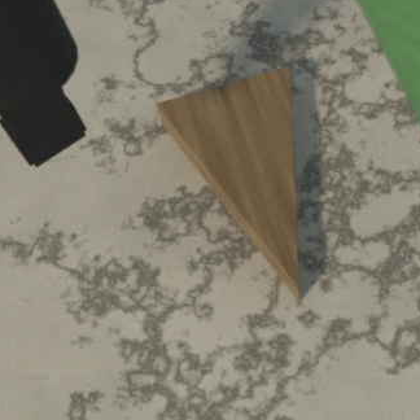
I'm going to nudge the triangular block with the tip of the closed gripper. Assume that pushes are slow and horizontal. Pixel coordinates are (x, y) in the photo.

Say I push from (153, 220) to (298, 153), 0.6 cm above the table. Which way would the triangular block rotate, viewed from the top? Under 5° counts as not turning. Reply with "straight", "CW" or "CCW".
CCW
